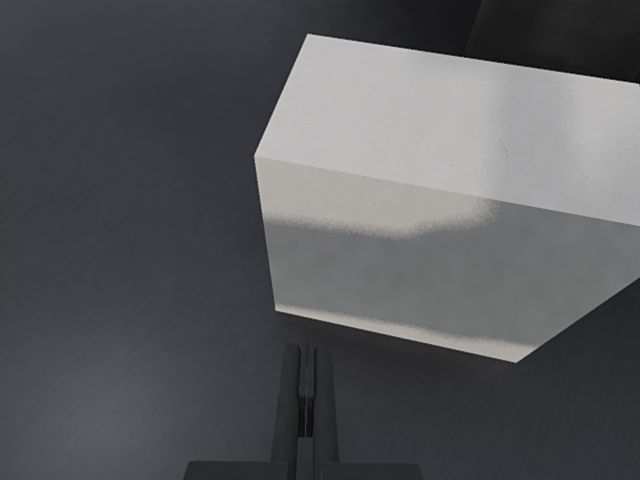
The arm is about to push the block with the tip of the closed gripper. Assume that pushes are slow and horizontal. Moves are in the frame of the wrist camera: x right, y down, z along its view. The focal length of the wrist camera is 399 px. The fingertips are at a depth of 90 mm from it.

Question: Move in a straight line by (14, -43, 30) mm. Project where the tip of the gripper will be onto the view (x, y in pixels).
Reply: (355, 187)

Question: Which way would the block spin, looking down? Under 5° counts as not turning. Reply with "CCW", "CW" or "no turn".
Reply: CW

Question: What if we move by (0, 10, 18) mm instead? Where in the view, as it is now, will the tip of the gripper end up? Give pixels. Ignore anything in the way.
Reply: (309, 376)

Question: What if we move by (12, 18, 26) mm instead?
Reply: (351, 393)

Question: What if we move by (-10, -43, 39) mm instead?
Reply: (280, 191)

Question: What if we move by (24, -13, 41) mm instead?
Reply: (383, 283)
